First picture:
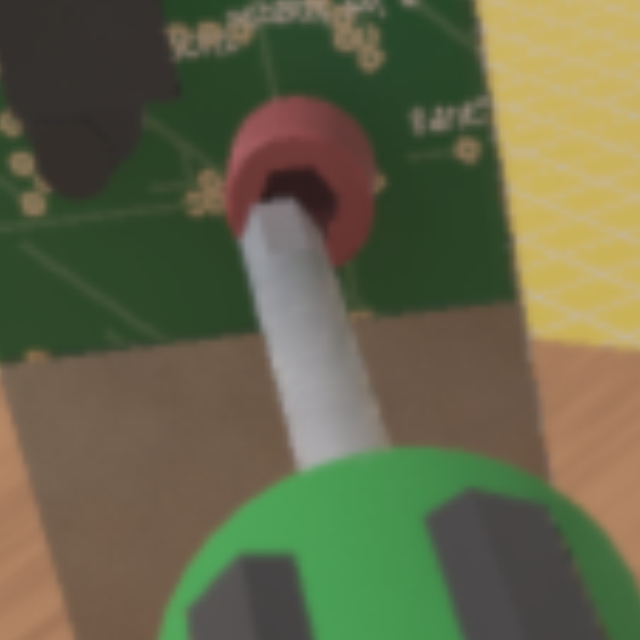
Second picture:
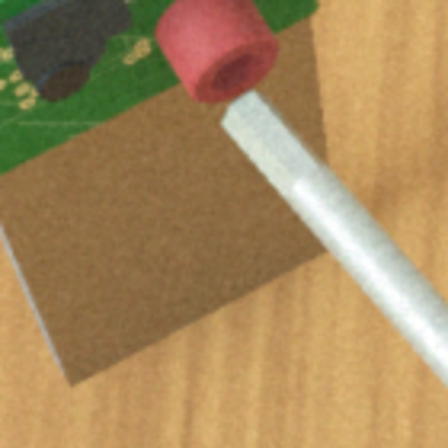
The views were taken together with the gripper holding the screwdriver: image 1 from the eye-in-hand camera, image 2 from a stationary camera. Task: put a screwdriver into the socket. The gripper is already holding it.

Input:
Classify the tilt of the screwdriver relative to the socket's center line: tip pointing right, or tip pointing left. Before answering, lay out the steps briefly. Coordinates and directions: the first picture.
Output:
Tip at (279, 234)
50 mm back along its center line: (377, 572)
If it were straight, that would be at (219, 594)
The difference has a component of 152.0 px right
At about 21.35 px/mm, that's 152.0 / 21.35 = 7.1 mm
Its tail end leans asin(7.1 / 50) = 8° that way, so its tip points left
Final answer: Left
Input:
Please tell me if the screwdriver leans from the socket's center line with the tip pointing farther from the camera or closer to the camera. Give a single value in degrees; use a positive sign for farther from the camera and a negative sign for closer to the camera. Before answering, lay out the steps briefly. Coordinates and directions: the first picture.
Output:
If it were straight, the screwdriver would be seen about 20° from end-on
It's seen about 18° from end-on
Its tail end leans 20 - 18 = 2° closer to the camera, so its tip points farther from the camera
Final answer: 2
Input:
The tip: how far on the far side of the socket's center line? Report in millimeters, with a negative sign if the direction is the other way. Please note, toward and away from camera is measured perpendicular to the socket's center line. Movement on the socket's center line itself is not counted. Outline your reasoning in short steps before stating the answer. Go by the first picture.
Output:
The first picture: tip at (279, 234), socket at (298, 205)
The second picture: tip at (241, 107), socket at (236, 72)
Let g be the gap along the axis, d the offset away from the first picture's camera, and s the offset to the right in the first picture
s ≈ -0.8 mm
In the first picture it looks 2.0 mm out along the axis: 0.32 g + 0.95 d + 0.01 s = 2.0
In the second picture it looks 2.8 mm out along the axis: 0.89 g + 0.39 d + 0.24 s = 2.8
Solving: g = 2.9 mm, d = 1.2 mm
Final answer: 1.2
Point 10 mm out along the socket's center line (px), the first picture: (289, 260)
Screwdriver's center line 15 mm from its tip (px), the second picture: (343, 224)
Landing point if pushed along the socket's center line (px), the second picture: (225, 82)
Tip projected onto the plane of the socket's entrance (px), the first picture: (282, 218)
